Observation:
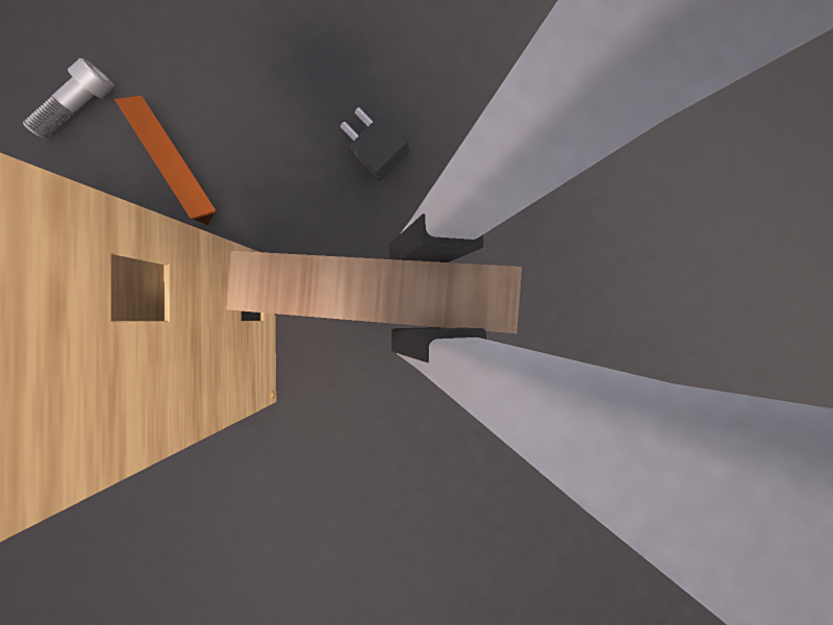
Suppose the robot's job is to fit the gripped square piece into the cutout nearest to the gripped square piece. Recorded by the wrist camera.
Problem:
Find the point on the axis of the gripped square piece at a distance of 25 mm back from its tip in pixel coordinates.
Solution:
(316, 288)
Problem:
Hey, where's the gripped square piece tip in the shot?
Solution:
(247, 283)
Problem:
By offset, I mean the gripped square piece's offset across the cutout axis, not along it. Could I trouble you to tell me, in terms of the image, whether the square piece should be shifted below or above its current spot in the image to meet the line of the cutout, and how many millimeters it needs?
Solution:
Below, 1.1 mm
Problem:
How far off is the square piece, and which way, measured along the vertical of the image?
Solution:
1.1 mm toward the top
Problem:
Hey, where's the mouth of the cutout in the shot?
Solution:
(142, 290)
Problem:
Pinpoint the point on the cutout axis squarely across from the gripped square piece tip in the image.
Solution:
(244, 286)
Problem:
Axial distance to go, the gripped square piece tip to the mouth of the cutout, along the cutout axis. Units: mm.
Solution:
36.3 mm
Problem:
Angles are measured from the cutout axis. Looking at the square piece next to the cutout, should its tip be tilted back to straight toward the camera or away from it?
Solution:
Its tip should be tilted back toward the camera.
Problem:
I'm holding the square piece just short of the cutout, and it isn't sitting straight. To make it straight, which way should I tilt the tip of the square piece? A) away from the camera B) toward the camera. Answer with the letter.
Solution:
B
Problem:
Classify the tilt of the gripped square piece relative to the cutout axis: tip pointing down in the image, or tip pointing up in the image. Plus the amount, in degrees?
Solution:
5° up
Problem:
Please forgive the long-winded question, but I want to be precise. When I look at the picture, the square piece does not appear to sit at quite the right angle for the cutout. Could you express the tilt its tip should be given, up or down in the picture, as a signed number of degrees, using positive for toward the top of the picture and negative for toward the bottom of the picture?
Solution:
-5°
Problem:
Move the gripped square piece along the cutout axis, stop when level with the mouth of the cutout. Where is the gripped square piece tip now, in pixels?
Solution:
(147, 286)
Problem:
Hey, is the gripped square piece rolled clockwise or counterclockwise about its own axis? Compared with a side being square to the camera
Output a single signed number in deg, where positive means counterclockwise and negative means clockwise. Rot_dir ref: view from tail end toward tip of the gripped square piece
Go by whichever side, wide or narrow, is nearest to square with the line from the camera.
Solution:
-4
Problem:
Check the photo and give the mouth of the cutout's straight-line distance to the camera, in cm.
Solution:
14.6 cm
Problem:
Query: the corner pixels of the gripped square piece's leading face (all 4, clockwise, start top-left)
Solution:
(231, 250), (266, 261), (262, 311), (225, 309)
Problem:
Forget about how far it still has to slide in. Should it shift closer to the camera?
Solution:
Yes
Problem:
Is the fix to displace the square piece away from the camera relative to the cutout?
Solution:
No
